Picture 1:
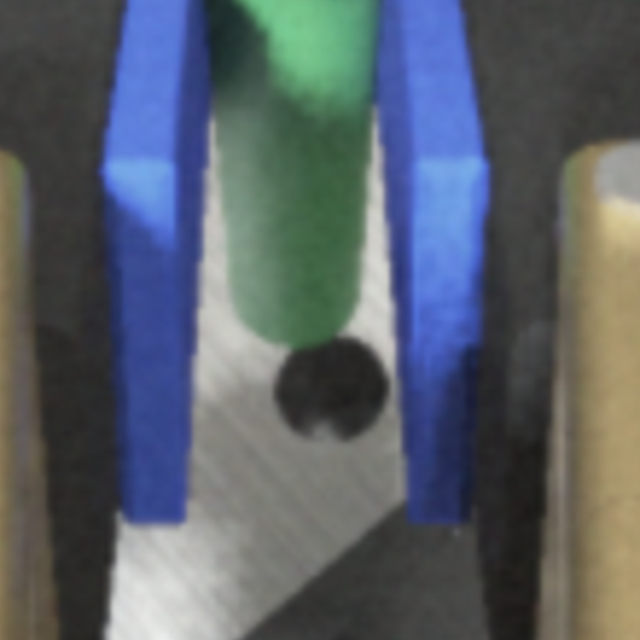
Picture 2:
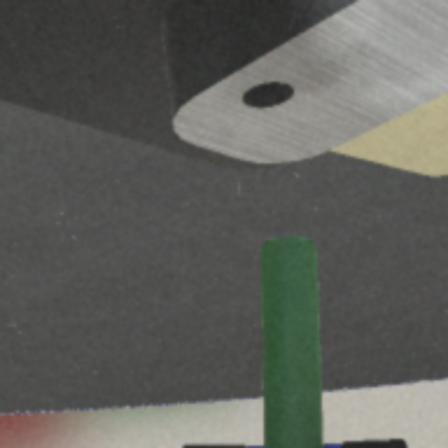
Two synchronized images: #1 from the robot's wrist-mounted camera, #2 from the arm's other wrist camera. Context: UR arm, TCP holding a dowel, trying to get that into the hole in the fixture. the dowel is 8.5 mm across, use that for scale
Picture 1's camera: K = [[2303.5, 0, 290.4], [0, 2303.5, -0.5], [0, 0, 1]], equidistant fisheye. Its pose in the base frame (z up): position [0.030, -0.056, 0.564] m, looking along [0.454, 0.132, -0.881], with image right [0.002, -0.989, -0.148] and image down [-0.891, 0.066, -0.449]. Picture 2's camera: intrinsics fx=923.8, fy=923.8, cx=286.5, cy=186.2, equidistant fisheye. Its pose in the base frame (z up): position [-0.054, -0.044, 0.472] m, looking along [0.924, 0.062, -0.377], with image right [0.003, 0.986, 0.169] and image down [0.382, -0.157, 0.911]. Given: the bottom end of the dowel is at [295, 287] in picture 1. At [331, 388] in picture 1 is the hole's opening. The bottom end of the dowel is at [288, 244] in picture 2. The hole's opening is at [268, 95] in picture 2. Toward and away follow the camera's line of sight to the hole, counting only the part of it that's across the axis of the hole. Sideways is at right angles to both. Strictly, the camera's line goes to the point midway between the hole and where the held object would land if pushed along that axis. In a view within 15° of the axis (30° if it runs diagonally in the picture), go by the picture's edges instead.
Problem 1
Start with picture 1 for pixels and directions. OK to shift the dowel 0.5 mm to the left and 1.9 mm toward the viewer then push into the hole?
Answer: No. That move goes the wrong way. Swing the dowel's rear end 8 degrees to the left and 3 degrees away from the viewer, pivoting on its leading end. Shift the dowel 0.5 mm to the left and 1.9 mm away from the viewer. Then guide it straight in.
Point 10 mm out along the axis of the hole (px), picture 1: [313, 346]
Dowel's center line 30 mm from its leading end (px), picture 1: [294, 94]
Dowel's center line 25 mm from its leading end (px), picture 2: [292, 406]
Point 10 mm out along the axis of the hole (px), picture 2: [278, 149]
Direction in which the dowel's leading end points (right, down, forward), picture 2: [-0.03, -0.92, 0.39]
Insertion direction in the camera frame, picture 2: [-0.17, -0.91, 0.38]
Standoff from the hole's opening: 26.6 mm
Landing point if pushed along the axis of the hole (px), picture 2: [260, 92]
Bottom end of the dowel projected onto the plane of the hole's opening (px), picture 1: [347, 406]
